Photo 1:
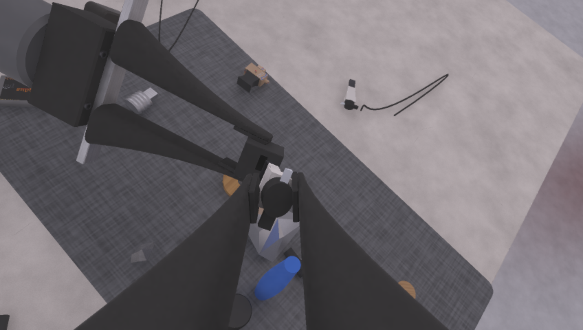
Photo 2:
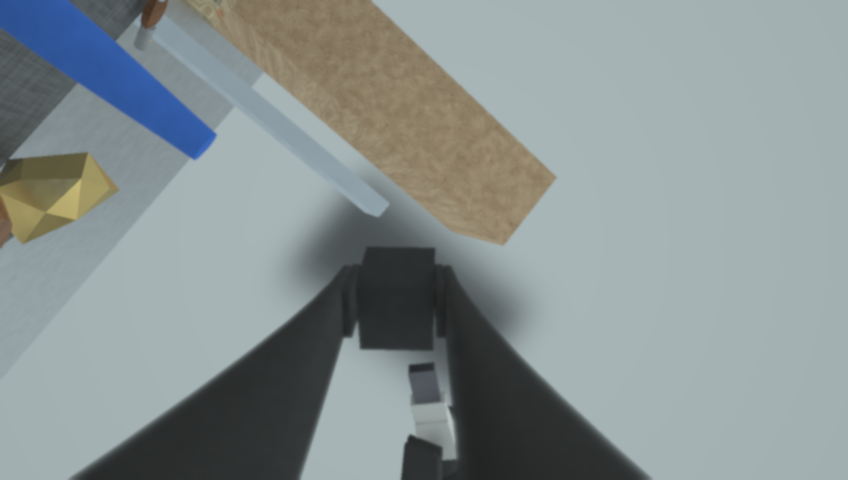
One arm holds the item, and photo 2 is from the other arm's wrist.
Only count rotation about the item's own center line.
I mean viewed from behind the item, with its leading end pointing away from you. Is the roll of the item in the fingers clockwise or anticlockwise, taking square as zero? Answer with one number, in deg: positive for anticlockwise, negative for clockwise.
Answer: -25
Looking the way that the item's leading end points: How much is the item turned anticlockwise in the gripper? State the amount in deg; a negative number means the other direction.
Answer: -25
